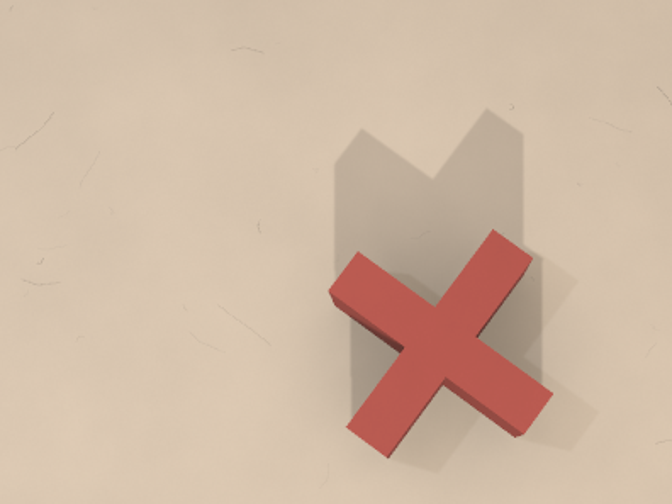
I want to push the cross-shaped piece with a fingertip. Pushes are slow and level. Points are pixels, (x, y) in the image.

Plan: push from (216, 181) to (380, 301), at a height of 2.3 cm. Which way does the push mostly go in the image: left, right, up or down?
right

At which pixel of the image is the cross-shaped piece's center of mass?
(439, 347)

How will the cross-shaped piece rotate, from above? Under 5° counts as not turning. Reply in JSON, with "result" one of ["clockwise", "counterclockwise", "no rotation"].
{"result": "no rotation"}
